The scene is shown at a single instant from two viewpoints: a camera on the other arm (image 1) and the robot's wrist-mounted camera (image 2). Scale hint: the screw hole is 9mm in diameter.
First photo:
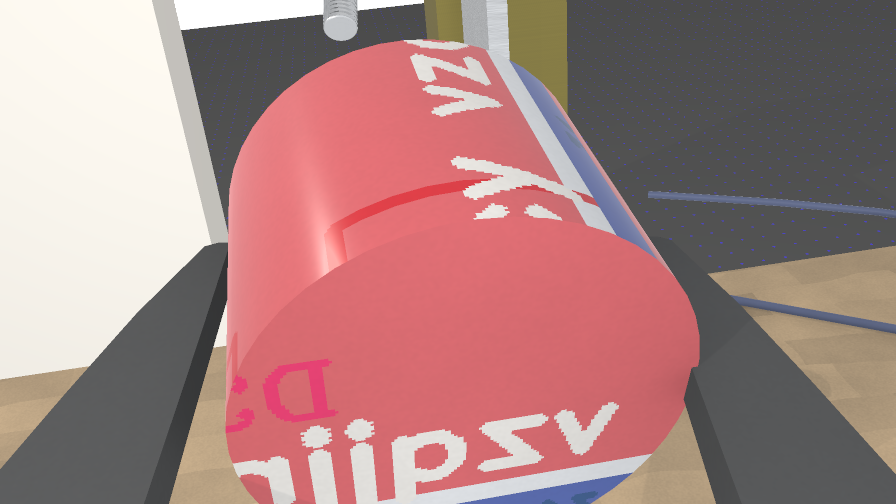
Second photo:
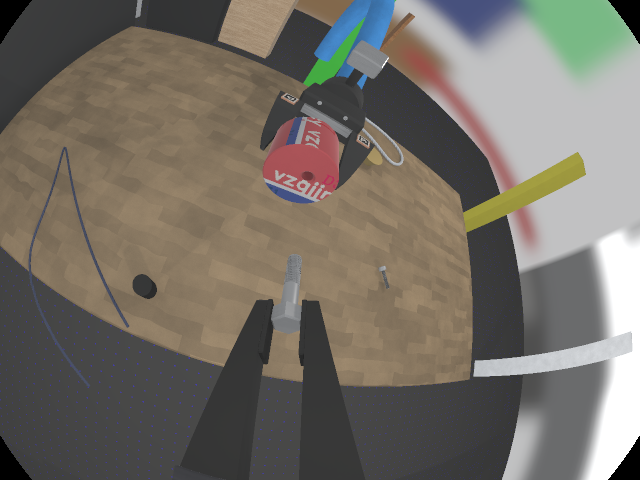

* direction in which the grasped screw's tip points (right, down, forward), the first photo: [0.07, 0.85, -0.52]
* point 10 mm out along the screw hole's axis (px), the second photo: x=305, y=186
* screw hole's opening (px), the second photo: x=307, y=177
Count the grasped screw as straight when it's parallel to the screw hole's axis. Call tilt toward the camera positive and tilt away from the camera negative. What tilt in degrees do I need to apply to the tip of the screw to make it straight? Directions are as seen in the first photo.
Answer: +20°
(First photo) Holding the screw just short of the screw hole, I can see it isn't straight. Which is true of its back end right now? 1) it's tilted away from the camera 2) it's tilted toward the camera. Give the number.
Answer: 2
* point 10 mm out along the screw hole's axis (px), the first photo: x=373, y=164
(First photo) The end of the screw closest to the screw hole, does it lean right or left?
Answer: It leans left.
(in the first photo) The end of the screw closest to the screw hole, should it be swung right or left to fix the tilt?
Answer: It should be swung right.
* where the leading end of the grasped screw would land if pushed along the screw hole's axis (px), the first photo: x=382, y=197
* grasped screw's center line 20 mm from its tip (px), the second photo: x=291, y=284
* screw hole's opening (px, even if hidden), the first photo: x=381, y=196
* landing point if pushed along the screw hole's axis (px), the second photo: x=306, y=177
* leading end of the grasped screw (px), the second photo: x=295, y=259
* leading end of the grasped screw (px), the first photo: x=340, y=29
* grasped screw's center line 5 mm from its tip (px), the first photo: x=340, y=13
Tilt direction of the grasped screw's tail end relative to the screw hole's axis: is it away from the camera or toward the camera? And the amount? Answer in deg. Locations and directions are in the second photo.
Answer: 22° toward
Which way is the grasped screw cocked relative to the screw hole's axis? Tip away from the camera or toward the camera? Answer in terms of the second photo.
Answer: away
